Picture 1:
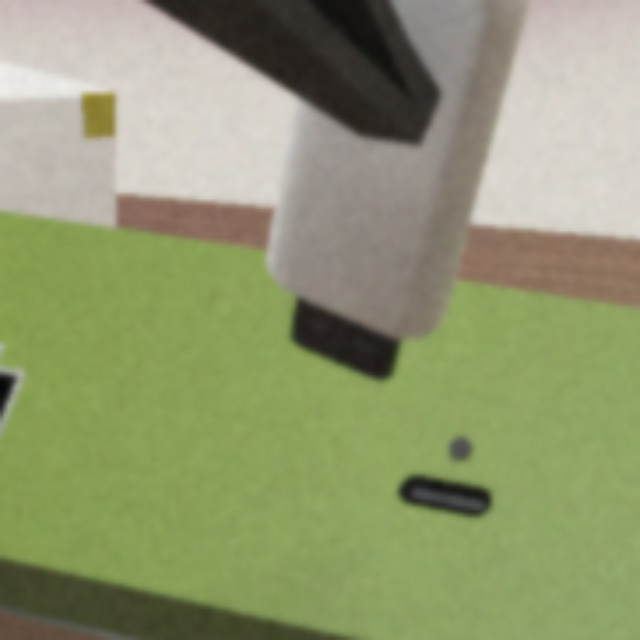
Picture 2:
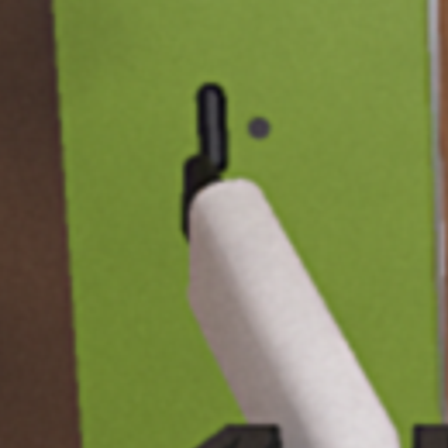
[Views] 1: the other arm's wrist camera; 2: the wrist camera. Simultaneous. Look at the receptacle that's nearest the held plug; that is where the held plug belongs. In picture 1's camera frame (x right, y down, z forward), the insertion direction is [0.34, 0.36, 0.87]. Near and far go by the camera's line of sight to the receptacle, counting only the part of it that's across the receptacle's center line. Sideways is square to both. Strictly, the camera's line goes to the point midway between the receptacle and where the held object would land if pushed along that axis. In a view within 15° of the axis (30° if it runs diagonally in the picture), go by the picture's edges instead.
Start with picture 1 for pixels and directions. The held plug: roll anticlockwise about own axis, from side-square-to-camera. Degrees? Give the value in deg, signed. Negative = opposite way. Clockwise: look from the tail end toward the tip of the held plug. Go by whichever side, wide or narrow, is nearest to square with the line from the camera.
-14

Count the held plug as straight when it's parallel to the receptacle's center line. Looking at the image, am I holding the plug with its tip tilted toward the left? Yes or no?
Yes

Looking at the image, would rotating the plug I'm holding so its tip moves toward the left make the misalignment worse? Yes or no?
Yes

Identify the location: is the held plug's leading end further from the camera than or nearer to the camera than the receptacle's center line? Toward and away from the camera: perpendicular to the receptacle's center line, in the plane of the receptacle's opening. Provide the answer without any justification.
further

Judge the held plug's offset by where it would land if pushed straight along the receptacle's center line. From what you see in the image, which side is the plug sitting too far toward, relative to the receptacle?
The right

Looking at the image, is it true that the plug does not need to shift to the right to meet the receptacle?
Yes
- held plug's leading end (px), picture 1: (341, 354)
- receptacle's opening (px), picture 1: (444, 495)
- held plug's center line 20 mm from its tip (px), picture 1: (384, 158)
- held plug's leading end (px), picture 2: (195, 194)
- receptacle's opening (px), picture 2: (212, 129)
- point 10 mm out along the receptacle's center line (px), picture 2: (200, 155)
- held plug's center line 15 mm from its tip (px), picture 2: (256, 308)
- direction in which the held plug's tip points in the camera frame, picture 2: [-0.39, -0.56, 0.73]
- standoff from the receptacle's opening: 23.7 mm
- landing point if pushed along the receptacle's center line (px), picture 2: (225, 127)
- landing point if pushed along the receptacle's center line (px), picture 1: (448, 482)
